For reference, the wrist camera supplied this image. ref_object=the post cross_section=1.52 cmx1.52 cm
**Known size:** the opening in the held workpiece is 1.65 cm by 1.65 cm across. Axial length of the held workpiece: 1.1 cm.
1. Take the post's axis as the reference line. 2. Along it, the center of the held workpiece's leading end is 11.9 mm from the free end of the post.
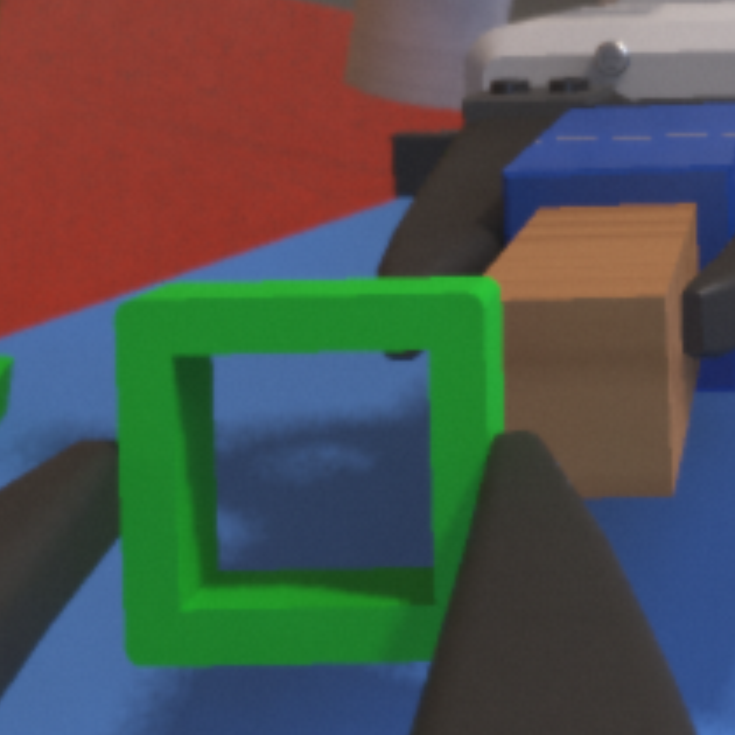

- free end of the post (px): (567, 399)
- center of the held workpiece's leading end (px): (333, 450)
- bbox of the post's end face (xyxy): [461, 295, 672, 500]
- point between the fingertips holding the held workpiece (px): (312, 474)
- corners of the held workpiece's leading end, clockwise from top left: (157, 282), (501, 275), (509, 617), (168, 623)
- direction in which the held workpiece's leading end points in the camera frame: [0.02, -0.03, 1.00]
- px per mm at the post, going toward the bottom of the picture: 13.2
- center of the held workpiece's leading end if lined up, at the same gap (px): (549, 438)
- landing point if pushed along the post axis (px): (367, 410)
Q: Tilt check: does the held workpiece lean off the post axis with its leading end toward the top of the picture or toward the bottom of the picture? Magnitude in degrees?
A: down, 4°
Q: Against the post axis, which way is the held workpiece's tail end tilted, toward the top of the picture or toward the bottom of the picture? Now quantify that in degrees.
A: up, 4°
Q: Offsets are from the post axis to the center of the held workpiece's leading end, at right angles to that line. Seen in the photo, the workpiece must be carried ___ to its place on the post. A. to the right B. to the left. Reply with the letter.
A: A
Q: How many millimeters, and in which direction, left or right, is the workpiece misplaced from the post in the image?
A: 15.0 mm, left
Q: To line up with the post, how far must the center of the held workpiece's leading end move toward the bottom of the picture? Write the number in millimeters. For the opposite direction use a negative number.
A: -1.0
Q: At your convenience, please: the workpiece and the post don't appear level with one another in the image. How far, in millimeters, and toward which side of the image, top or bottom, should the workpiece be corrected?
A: Toward the top, 1.0 mm
